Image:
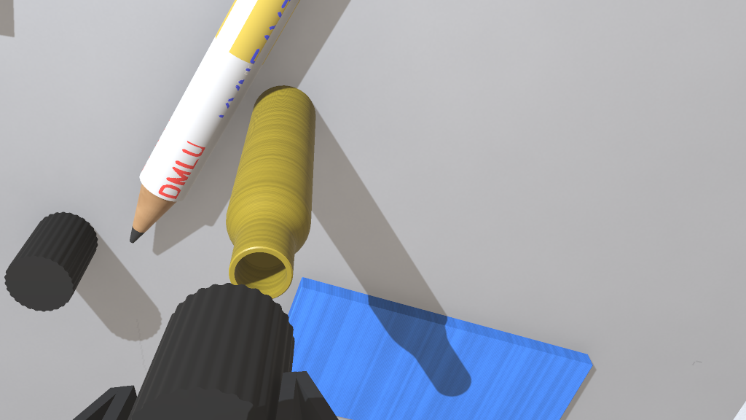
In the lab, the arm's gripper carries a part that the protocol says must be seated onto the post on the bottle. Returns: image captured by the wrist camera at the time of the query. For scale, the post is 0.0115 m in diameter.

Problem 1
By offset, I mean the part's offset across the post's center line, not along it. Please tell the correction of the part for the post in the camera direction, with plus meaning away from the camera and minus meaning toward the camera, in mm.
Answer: +8.7 mm

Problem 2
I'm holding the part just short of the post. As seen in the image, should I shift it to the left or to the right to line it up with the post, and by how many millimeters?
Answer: To the right, 2.9 mm

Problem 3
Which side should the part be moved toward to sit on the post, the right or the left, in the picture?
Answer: right

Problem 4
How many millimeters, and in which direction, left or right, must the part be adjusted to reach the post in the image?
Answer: 2.9 mm, right

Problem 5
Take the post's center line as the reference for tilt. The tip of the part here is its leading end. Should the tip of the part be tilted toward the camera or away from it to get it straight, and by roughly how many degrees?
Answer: Toward the camera, 6°

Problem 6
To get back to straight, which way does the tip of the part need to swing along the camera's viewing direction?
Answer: Toward the camera

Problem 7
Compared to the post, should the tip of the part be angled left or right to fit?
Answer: Left.
